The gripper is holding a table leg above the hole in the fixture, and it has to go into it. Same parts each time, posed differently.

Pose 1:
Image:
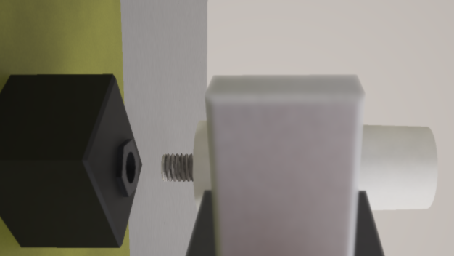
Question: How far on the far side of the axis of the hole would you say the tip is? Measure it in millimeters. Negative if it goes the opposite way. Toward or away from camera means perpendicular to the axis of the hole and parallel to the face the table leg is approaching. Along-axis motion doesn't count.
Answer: 0
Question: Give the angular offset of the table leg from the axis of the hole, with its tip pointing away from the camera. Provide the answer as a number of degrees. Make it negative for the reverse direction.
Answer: 0
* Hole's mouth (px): x=130, y=167
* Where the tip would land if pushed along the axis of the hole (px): x=130, y=167
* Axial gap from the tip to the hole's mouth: 12 mm

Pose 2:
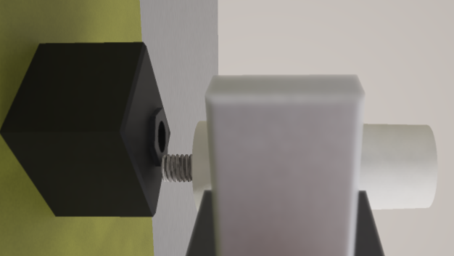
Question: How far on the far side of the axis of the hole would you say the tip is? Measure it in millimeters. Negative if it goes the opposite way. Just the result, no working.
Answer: 1
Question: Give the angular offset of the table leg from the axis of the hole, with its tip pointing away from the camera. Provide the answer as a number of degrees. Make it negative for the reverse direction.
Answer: 1
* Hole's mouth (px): x=162, y=136
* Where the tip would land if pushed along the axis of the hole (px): x=162, y=168
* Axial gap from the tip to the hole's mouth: 1 mm

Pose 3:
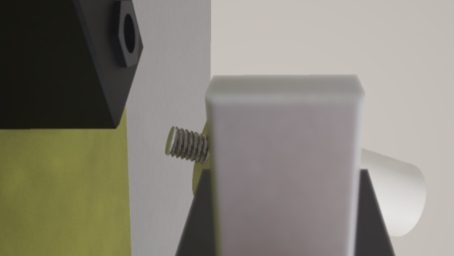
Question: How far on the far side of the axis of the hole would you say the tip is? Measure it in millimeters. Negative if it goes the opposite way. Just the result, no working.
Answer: 12
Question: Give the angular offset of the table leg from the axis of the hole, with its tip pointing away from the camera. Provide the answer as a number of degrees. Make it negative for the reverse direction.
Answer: -20
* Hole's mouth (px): x=129, y=33
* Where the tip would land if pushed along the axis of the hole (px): x=145, y=140
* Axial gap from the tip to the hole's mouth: 8 mm

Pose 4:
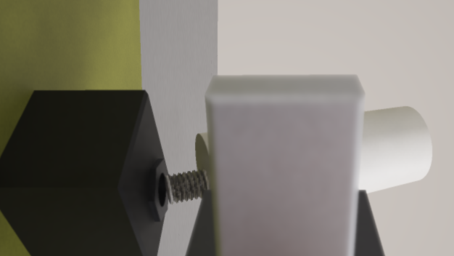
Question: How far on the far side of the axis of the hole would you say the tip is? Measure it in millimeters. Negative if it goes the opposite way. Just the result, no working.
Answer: 0
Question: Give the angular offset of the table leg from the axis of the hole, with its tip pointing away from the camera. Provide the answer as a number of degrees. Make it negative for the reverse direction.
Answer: -18
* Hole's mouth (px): x=162, y=189
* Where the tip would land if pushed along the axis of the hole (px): x=162, y=189
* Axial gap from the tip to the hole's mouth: 2 mm

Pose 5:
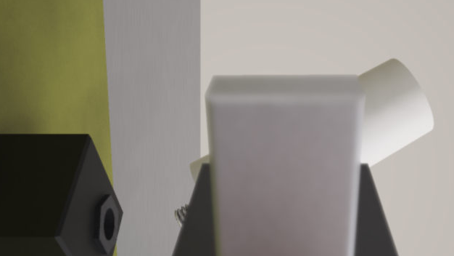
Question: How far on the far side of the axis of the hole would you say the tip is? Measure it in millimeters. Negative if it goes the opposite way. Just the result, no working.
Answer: 1
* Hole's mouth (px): x=109, y=224
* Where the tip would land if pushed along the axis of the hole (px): x=110, y=222
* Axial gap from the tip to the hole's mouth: 24 mm
